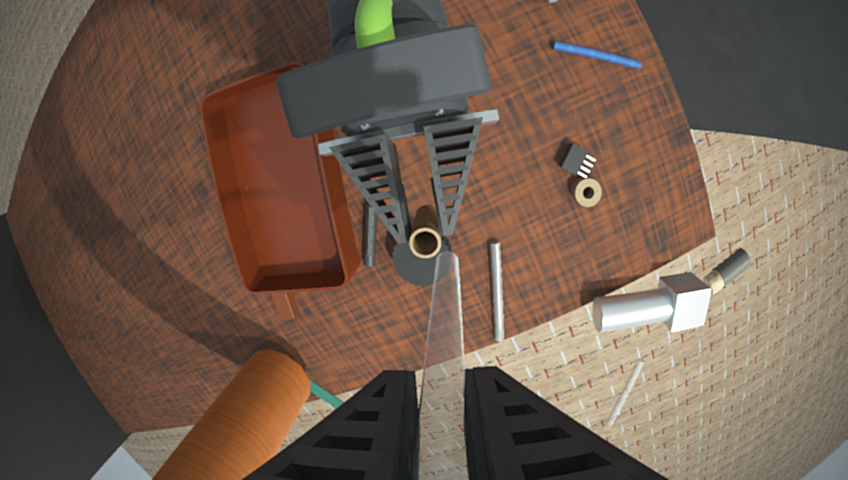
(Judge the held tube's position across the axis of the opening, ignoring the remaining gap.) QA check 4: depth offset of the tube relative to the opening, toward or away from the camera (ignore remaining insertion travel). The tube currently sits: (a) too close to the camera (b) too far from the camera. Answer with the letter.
a
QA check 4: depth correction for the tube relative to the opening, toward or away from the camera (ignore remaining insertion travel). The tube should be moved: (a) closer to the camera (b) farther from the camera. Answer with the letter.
b
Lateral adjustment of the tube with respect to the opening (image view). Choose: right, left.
Left
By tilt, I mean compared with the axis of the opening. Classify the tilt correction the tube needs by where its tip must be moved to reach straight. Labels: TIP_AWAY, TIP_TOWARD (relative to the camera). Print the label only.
TIP_TOWARD
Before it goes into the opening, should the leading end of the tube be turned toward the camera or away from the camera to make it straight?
toward
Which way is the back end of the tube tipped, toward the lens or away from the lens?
Toward the lens
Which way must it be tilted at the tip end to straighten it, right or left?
left
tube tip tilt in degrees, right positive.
2
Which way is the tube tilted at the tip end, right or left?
Right
